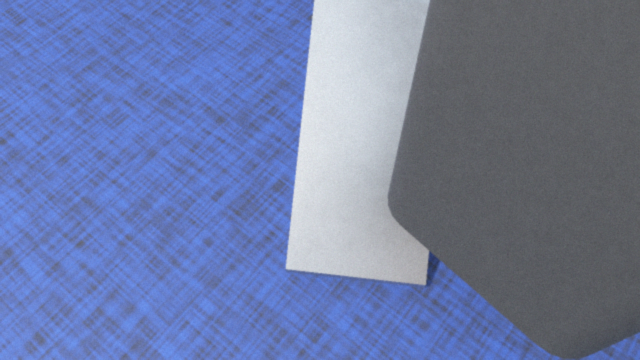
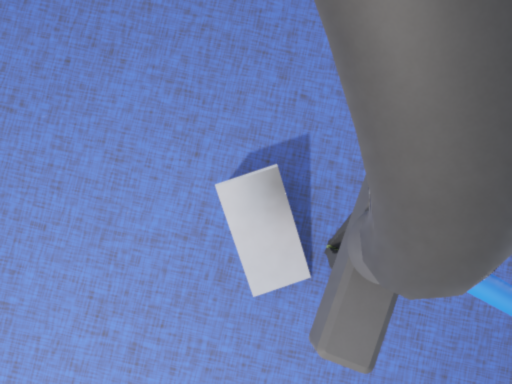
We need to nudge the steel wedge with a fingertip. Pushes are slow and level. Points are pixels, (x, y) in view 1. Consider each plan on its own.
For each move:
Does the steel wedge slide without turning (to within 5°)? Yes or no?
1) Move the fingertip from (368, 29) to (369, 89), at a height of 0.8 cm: Yes
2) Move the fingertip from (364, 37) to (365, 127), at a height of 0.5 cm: Yes
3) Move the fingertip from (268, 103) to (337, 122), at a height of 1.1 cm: Yes
